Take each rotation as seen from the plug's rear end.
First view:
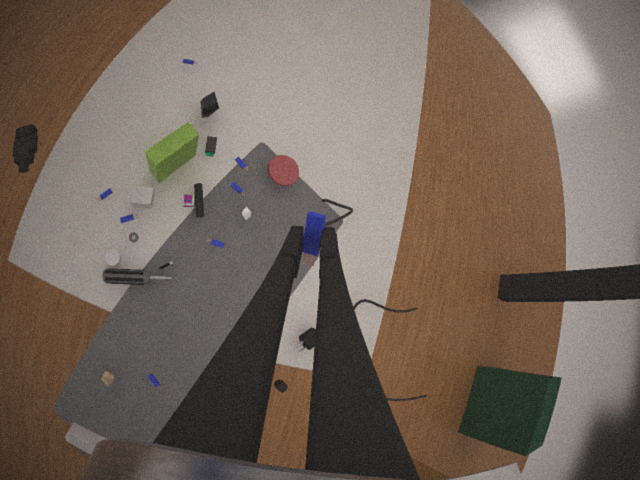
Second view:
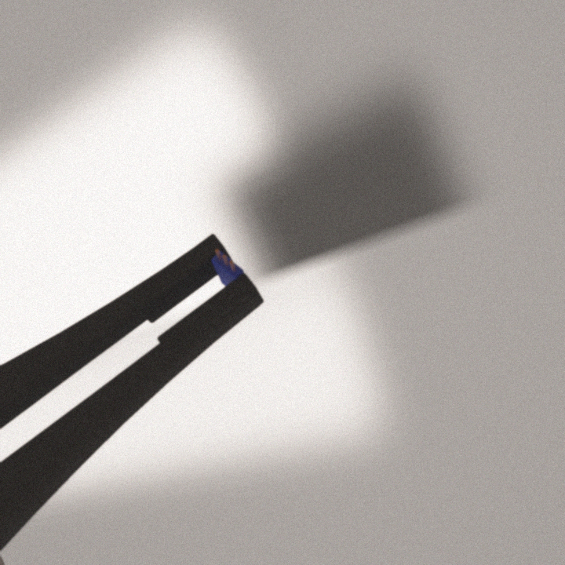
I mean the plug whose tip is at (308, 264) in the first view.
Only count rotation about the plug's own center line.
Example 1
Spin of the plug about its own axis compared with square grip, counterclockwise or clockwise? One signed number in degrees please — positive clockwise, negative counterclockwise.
14
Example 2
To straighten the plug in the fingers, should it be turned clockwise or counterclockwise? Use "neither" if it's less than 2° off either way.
Counterclockwise
